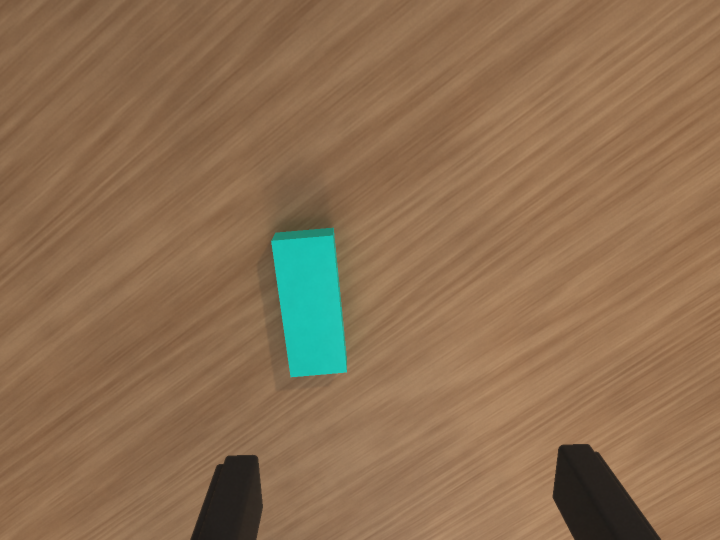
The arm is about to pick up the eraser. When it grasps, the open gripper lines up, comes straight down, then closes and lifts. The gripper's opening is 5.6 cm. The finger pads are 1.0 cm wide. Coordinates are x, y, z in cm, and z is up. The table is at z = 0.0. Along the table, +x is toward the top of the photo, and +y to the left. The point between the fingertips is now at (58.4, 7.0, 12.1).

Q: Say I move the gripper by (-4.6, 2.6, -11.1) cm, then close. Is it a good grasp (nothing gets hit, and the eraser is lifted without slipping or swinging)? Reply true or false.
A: false

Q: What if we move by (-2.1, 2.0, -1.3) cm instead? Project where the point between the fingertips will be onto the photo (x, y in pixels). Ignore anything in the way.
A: (309, 513)

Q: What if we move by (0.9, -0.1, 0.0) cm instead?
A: (416, 436)

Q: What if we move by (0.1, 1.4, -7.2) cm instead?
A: (339, 318)
